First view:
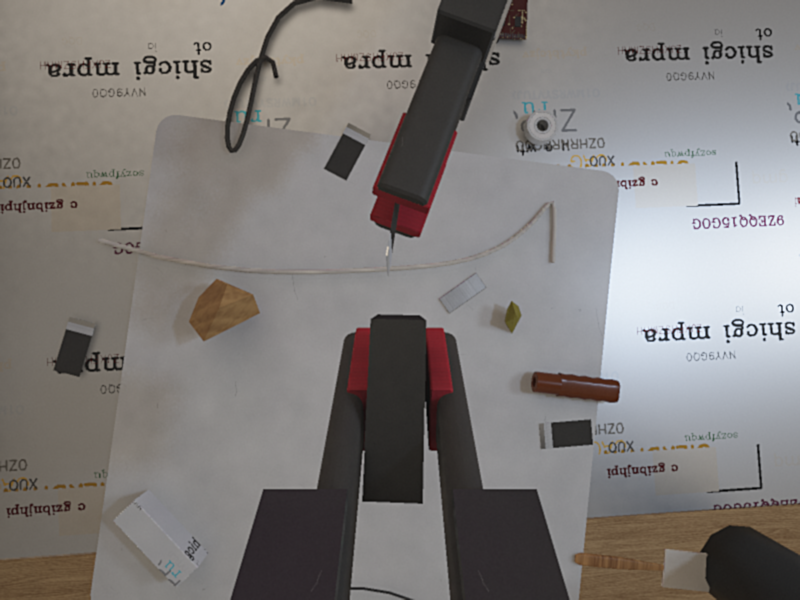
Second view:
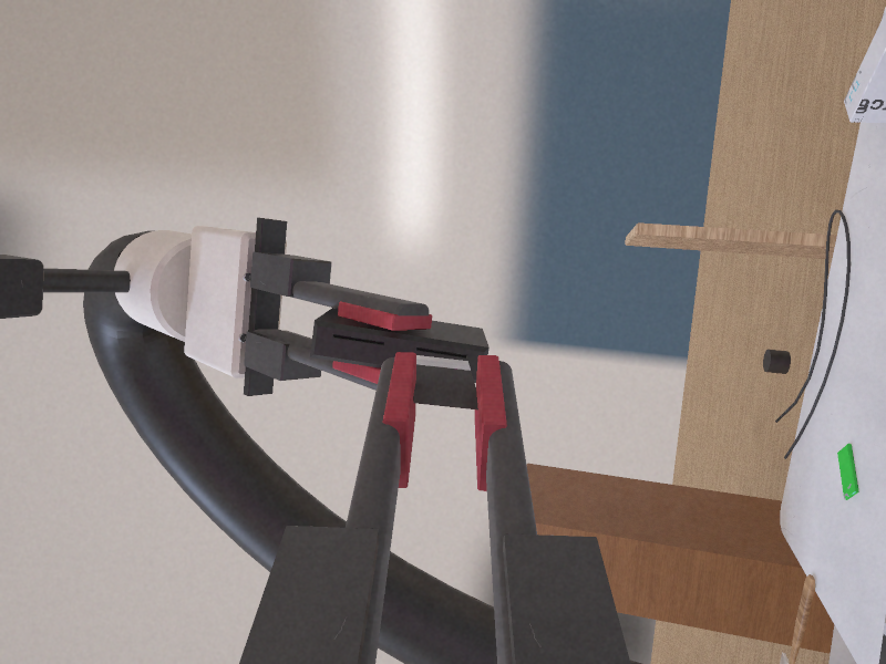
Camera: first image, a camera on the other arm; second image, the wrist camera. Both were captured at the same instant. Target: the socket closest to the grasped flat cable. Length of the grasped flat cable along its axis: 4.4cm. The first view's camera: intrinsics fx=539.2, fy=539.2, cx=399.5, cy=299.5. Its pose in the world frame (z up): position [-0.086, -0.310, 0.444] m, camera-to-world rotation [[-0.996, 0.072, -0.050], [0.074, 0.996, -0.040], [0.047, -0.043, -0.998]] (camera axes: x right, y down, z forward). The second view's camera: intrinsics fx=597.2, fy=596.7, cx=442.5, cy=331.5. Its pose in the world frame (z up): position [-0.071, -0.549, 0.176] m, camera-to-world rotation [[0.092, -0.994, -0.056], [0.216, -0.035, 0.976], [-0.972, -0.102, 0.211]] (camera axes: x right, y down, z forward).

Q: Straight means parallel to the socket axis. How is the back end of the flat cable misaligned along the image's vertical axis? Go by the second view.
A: Tilted down
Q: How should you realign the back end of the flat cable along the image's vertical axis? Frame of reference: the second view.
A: Tilt it up
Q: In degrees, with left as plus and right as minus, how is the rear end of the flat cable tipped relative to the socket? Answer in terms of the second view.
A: -4°
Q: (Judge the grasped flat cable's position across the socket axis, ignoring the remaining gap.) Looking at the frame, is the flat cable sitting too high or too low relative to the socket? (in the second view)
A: Too high
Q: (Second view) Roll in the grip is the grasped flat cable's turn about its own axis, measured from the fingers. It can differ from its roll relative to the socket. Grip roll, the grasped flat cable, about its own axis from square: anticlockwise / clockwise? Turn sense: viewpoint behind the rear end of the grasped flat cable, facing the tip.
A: clockwise
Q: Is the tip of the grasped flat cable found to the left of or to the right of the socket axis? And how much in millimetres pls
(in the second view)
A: 0.4 mm left
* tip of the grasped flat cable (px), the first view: (387, 266)
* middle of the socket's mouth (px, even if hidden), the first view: (396, 346)
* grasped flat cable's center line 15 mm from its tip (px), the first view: (392, 233)
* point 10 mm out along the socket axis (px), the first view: (396, 322)
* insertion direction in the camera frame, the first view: [-0.03, 0.96, -0.26]
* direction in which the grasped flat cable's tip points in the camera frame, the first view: [-0.14, 0.93, -0.34]
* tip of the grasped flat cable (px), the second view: (440, 358)
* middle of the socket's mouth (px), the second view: (441, 352)
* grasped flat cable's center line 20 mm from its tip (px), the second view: (443, 377)
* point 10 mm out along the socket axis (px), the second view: (441, 357)
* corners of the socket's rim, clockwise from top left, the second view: (417, 347), (467, 355), (466, 358), (416, 350)
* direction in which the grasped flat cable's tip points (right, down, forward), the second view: [-0.06, -0.28, 0.96]
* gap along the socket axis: 33.1 mm
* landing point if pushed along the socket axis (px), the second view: (440, 342)
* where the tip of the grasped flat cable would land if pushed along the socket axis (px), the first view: (384, 346)
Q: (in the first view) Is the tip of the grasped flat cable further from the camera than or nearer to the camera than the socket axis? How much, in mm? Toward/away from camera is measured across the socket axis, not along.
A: 0.9 mm nearer
